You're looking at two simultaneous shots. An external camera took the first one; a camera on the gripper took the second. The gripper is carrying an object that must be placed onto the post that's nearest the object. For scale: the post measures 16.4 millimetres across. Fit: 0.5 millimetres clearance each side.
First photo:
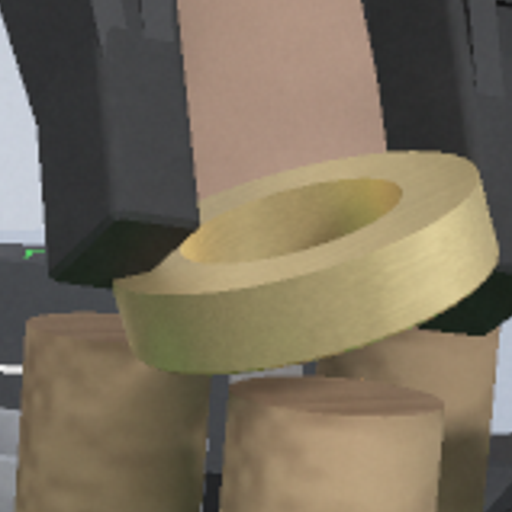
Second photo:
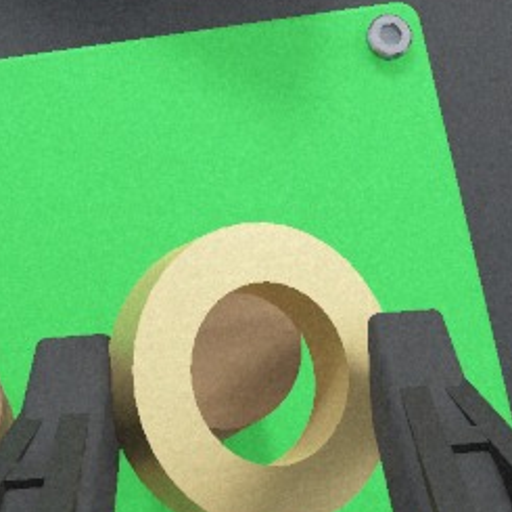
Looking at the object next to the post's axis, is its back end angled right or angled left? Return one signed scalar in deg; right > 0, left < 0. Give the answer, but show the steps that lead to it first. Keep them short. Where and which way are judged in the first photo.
Lower end at (312, 299)
10 mm back along its center line: (279, 179)
If it were straight, that would be at (322, 171)
The difference has a component of 42.3 px left
At about 13.21 px/mm, that's 42.3 / 13.21 = 3.2 mm
Its back end leans asin(3.2 / 10) = 19° that way, so its lower end points right
Final answer: -19
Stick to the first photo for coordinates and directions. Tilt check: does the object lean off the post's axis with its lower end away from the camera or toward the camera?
away
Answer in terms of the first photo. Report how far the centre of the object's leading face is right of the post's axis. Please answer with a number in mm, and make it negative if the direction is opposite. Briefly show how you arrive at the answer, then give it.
Lower end at (312, 299), post at (336, 395)
Gap along the axis ≈ 6.9 mm
Pushed straight on, it lands at (305, 385)
Its miss has a component of 31.3 px left
Scale that way ≈ 13.12 px/mm
Offset = 31.3 / 13.12 = 2.4 mm
Final answer: -2.4
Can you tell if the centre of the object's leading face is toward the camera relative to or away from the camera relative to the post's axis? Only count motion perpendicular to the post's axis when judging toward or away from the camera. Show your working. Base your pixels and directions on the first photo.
Lower end at (312, 299), post at (336, 395)
Gap along the axis ≈ 6.9 mm
Pushed straight on, it lands at (305, 385)
Its miss has a component of 7.1 px away from the camera
Scale that way ≈ 2.23 px/mm
Offset = 7.1 / 2.23 = 3.2 mm
Final answer: away
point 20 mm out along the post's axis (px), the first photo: (357, 135)
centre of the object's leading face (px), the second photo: (239, 379)
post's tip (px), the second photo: (225, 348)
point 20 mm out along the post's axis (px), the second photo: (247, 322)
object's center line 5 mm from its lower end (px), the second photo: (263, 374)
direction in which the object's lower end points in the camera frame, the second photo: [-0.51, 0.29, 0.81]
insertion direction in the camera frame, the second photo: [-0.16, 0.30, 0.94]
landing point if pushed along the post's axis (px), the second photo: (232, 386)
